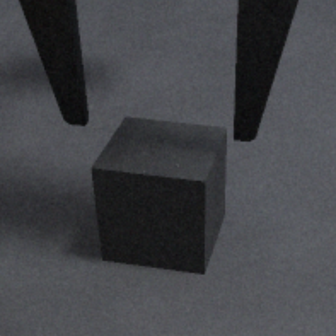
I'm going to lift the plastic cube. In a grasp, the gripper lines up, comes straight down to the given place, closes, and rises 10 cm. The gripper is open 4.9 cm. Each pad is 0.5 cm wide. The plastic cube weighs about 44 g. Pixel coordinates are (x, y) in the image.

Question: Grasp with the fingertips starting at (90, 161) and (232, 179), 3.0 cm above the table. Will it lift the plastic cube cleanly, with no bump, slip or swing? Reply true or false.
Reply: true
